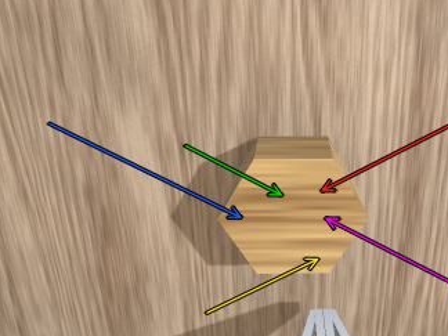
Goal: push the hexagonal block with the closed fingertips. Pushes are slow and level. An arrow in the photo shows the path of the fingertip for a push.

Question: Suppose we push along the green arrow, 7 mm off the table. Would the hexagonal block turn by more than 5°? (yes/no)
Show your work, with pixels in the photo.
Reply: The push goes from (185, 145) to (281, 194).
In the photo, it goes mostly right.
The center of mass is at (293, 203).
The push's line passes through the center of mass.
Pushing right, through the center of mass, slides it with almost no turn.
Answer: no
